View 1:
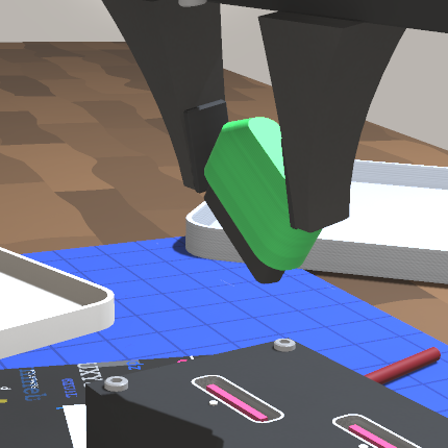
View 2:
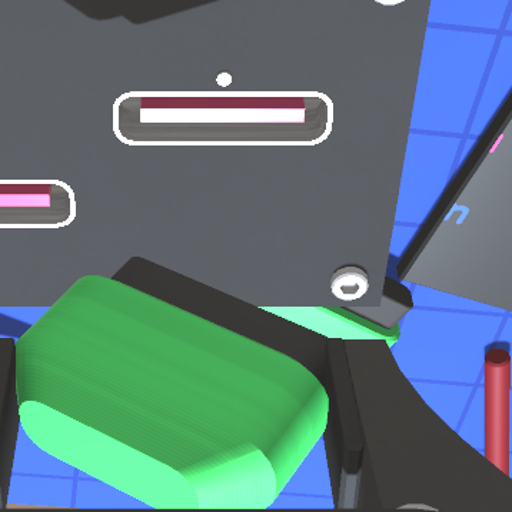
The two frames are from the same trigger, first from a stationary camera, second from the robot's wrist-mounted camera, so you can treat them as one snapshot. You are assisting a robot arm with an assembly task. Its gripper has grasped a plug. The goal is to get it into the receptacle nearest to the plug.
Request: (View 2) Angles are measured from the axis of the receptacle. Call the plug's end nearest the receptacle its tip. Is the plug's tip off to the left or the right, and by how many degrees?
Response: The right, 32.5°
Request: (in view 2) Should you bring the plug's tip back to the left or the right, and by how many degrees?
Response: The left, 32.5°
